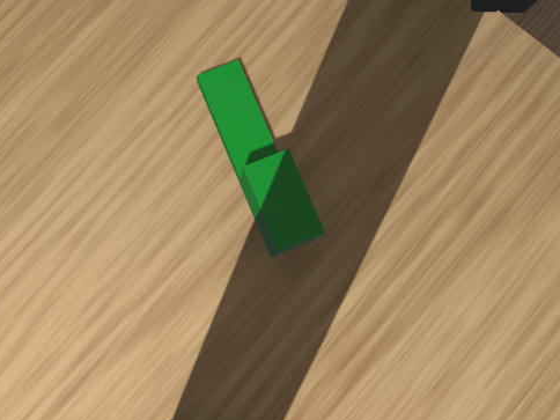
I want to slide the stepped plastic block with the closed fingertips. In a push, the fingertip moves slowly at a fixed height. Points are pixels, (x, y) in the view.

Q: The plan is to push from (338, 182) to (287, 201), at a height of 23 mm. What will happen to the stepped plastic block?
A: It slides, and turns clockwise by about 15° (seen from above).
